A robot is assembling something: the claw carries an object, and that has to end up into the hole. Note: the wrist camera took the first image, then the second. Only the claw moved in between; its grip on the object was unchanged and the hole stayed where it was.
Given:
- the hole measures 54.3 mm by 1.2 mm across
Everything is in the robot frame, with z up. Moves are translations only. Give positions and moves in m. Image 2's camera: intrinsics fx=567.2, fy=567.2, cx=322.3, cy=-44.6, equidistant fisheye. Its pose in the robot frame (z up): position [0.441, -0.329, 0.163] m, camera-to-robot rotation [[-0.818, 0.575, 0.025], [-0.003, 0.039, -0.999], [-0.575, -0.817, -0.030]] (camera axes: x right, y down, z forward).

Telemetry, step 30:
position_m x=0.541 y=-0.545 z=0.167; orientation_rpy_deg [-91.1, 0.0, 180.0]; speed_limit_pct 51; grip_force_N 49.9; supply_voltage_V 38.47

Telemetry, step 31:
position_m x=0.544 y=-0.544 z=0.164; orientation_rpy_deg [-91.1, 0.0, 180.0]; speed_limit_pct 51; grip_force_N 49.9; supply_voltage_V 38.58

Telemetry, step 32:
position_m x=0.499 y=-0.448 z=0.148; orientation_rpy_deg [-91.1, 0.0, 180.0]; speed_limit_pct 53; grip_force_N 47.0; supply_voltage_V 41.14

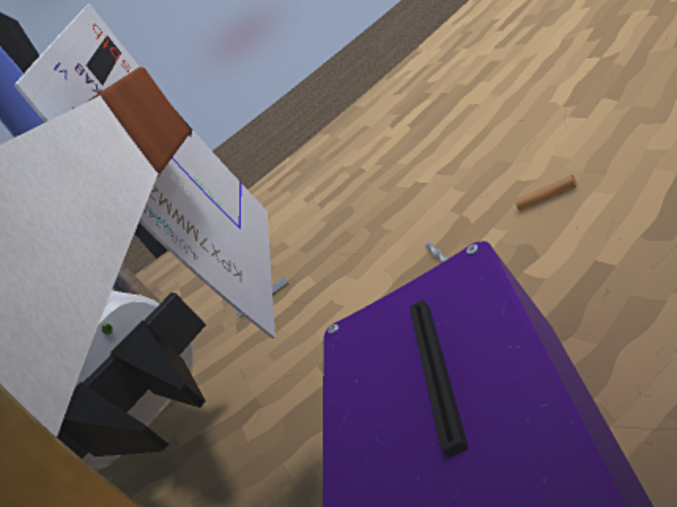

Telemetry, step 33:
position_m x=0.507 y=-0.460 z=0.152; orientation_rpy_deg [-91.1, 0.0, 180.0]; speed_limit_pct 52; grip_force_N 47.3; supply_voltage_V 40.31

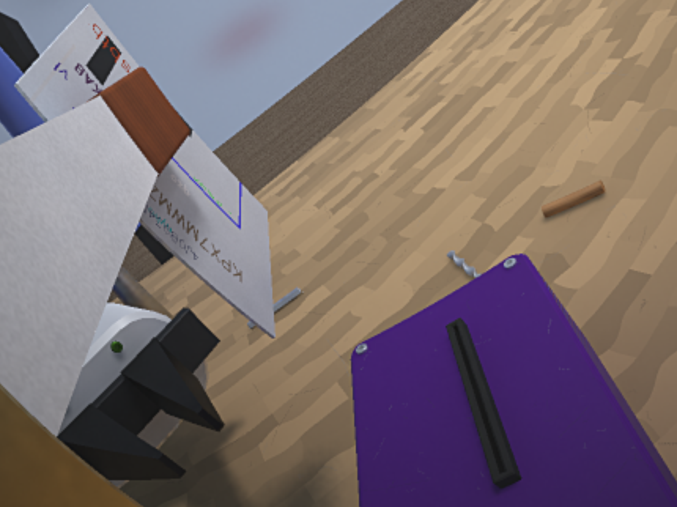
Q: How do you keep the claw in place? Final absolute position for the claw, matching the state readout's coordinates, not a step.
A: x=0.507 y=-0.460 z=0.152

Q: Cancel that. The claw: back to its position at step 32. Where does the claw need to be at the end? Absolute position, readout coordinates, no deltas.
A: x=0.499 y=-0.448 z=0.148
